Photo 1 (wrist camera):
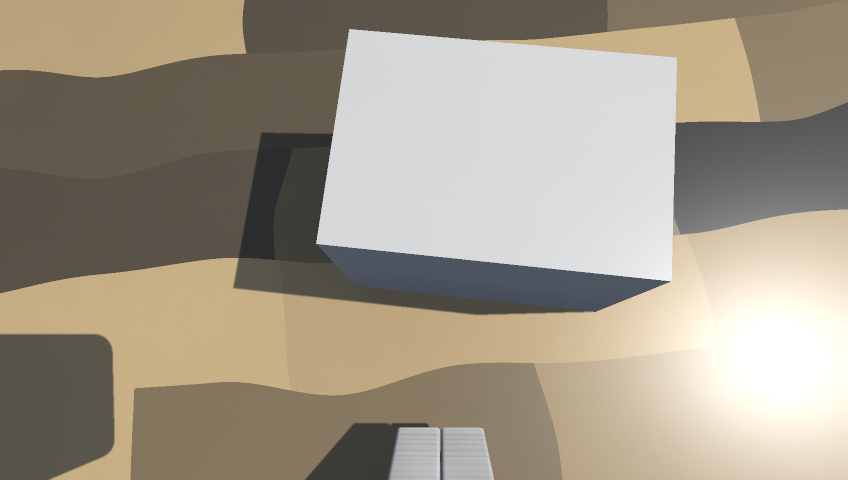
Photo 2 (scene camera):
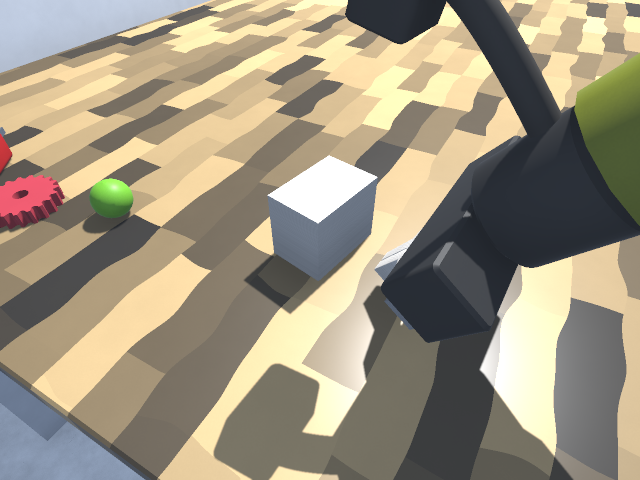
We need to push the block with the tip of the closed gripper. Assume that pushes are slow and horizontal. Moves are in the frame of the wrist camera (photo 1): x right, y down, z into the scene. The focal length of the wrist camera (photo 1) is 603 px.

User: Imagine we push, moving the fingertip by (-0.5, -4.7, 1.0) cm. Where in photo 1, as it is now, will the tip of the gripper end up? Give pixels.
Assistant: (420, 248)

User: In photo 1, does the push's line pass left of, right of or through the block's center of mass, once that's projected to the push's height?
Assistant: Left of it

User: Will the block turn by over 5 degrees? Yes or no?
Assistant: Yes

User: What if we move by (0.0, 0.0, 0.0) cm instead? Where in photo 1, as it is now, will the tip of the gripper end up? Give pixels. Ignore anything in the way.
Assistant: (440, 452)

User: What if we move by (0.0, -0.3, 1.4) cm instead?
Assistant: (439, 422)

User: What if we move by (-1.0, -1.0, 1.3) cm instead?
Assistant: (398, 394)

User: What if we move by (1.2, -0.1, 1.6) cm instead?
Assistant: (486, 426)
